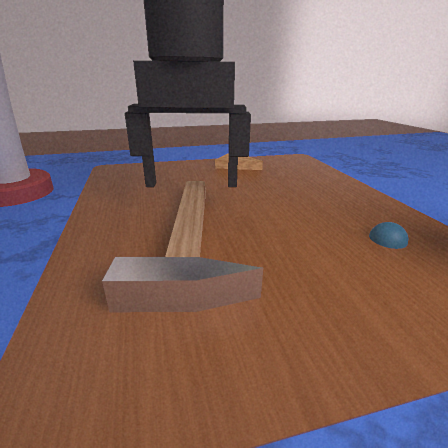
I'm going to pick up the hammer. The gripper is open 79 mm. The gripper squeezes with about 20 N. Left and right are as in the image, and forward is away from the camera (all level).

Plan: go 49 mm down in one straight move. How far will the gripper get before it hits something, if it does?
About 36 mm
